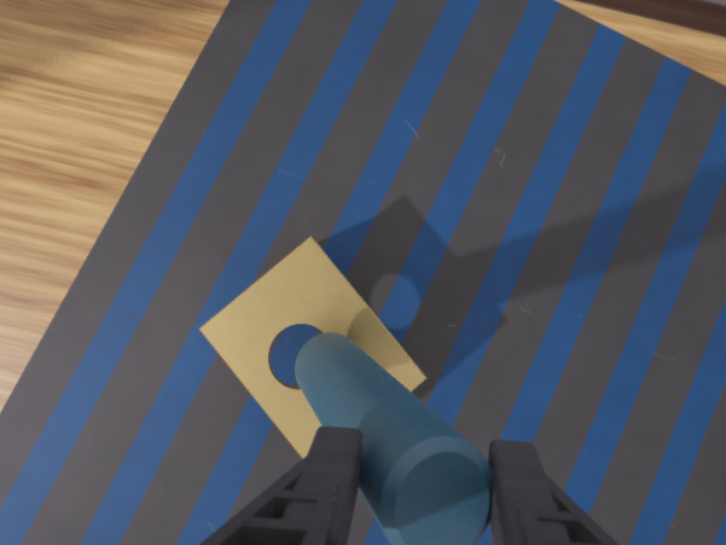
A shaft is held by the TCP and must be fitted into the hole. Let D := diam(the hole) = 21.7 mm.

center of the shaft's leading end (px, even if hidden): [327, 365]
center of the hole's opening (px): [300, 356]
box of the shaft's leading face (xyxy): [300, 337, 353, 392]
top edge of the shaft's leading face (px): [327, 337]
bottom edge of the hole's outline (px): [299, 389]
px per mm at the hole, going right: 3.0
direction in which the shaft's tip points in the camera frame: [-0.31, 0.11, 0.94]
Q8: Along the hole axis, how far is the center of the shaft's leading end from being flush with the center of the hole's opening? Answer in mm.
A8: Unclear when looking along the axis: about 1 to 27 mm. A look from the side would help.
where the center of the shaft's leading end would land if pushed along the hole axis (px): [329, 356]
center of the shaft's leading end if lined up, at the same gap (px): [296, 364]
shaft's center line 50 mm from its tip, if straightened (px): [316, 406]
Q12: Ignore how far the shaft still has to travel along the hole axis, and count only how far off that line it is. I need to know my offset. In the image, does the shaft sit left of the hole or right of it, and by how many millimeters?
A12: Right of it, 9.6 mm
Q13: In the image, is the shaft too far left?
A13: No
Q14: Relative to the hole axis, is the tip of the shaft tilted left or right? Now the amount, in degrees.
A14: left, 13.1 deg
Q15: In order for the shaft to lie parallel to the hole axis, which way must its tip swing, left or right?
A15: right
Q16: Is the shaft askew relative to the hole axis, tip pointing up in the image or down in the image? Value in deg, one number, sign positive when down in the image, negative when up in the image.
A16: -1.0
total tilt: 13.2 deg
